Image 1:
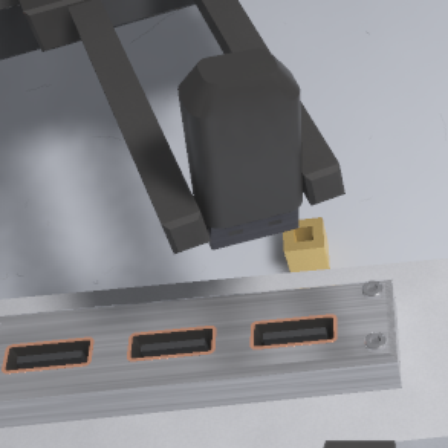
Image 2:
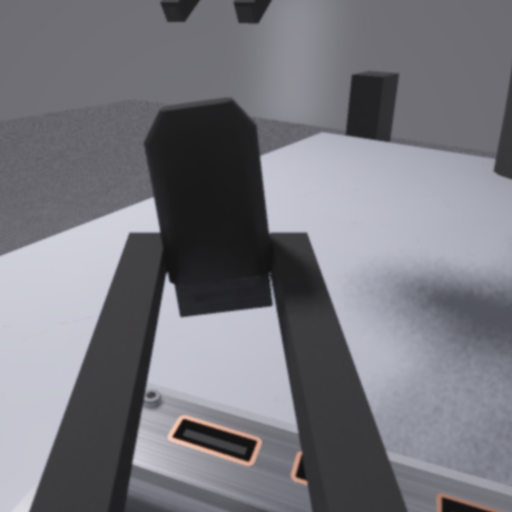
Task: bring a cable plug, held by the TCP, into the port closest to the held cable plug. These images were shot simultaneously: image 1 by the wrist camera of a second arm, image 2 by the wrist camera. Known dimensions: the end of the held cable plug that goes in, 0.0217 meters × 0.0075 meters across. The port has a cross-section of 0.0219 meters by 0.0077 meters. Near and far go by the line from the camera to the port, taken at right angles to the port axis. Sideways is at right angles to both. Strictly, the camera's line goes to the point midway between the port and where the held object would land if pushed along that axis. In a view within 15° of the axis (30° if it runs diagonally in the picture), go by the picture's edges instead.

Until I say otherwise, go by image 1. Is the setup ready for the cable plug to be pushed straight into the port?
No. Tilt the cable plug's top 9 degrees to the left, pivoting on its bottom. Turn it 21 degrees clockwise, as seen from its top. Shift the cable plug 2 mm to the right and 1 mm toward the viewer. Then guide it straight in.
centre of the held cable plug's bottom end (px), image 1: (251, 228)
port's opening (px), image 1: (293, 331)
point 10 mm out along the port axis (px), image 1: (287, 310)
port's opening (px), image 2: (214, 439)
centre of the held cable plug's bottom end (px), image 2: (226, 304)
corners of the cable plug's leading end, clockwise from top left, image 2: (181, 302), (270, 291), (273, 307), (179, 318)
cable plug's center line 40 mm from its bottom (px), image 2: (201, 138)
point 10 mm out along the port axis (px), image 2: (215, 408)
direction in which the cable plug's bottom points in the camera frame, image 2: [0.14, 0.95, 0.29]
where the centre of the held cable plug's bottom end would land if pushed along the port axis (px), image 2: (222, 444)
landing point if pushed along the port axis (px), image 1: (285, 330)
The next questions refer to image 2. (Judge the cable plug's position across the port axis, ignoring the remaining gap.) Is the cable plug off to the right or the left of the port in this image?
The right
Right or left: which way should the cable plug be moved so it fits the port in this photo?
left
